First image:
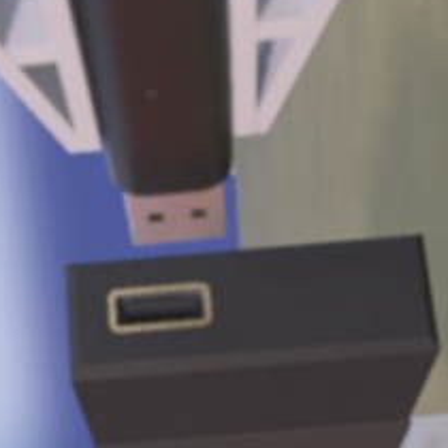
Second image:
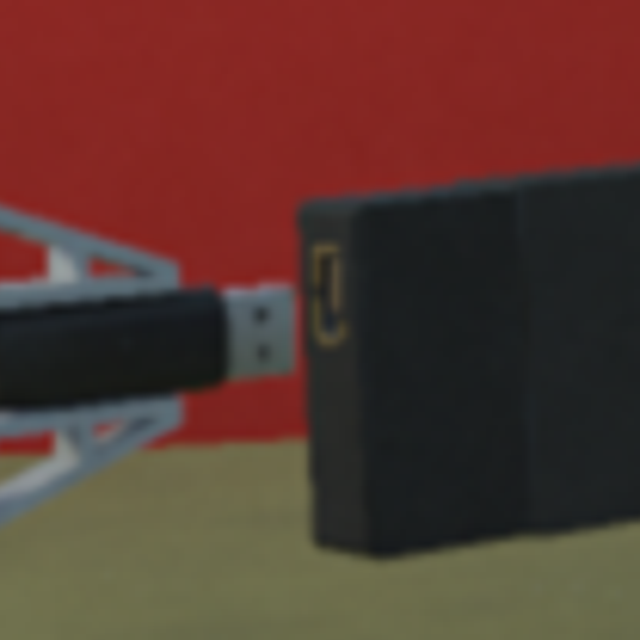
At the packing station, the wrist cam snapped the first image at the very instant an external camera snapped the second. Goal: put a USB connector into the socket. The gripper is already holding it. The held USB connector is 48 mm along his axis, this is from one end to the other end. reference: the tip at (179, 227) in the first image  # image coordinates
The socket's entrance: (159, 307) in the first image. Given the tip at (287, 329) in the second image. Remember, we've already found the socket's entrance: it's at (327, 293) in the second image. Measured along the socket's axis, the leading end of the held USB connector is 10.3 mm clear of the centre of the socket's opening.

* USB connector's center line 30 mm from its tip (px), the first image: (157, 52)
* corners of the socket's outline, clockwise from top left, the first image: (113, 295), (203, 287), (206, 319), (115, 327)
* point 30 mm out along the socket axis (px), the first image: (141, 178)
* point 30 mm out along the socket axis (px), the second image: (142, 315)
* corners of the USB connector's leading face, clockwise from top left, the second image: (277, 285), (294, 287), (297, 373), (279, 370)
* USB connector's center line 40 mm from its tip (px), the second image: (37, 356)
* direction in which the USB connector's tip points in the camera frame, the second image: [0.77, -0.01, 0.64]
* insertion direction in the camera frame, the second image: [0.80, -0.04, 0.60]
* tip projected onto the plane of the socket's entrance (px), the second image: (349, 321)
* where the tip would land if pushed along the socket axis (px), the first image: (182, 267)

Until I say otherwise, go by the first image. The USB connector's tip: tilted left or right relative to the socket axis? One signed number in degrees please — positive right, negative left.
+1

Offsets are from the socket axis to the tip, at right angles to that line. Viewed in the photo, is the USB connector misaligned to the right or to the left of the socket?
Right

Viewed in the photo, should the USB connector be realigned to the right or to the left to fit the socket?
Left

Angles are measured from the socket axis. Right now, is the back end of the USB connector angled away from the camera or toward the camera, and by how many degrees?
Away from the camera, 3 degrees

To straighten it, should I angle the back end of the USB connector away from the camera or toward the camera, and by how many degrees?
Toward the camera, 3 degrees

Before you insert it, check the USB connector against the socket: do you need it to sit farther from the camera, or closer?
Closer

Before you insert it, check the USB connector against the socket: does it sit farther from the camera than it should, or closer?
Farther
